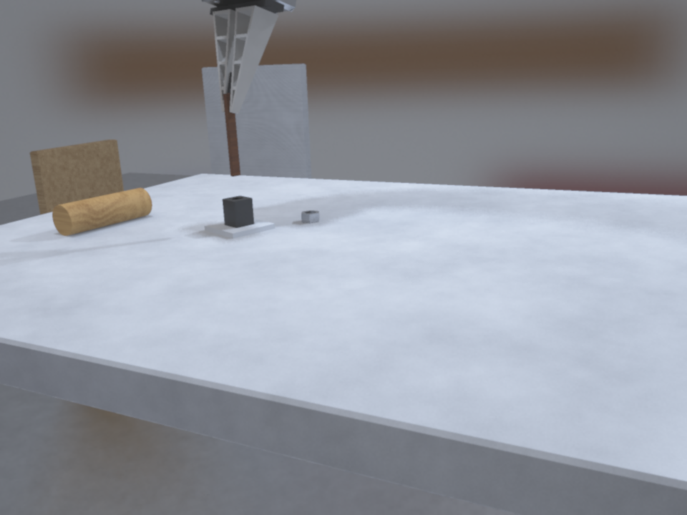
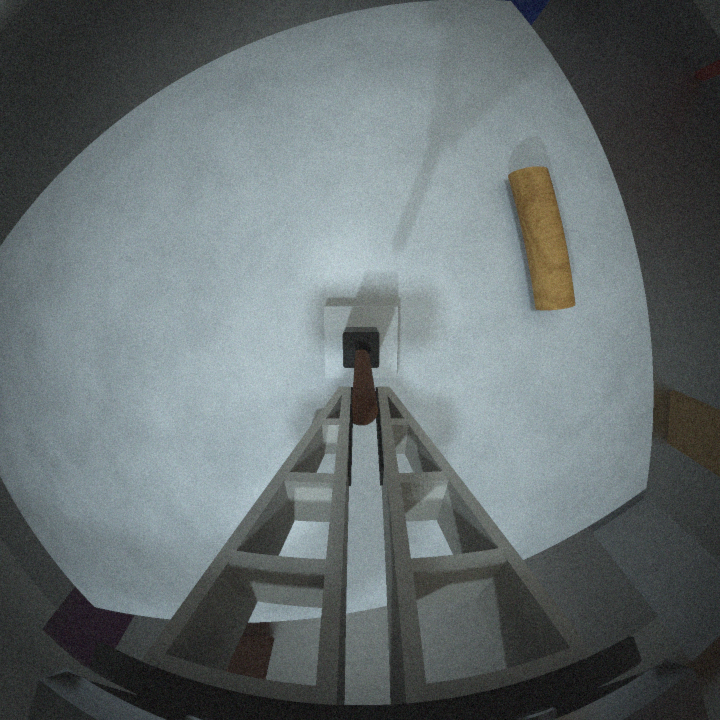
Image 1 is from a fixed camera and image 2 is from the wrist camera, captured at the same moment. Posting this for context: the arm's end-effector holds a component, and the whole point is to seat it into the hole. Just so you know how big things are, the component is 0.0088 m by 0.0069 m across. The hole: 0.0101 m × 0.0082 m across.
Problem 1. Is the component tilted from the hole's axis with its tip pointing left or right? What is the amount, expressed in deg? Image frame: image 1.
0°

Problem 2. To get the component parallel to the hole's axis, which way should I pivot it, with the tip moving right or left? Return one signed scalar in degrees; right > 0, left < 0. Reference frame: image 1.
0
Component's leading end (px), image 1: [235, 175]
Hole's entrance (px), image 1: [237, 198]
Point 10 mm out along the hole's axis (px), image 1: [236, 187]
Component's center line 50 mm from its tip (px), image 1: [230, 117]
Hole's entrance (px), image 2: [361, 350]
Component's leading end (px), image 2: [360, 358]
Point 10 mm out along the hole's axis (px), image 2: [361, 353]
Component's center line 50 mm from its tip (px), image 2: [361, 389]
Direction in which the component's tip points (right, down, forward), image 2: [0.00, -0.21, 0.98]
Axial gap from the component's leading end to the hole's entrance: 20 mm
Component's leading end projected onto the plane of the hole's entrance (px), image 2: [360, 350]
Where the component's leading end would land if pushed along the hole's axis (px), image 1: [237, 198]
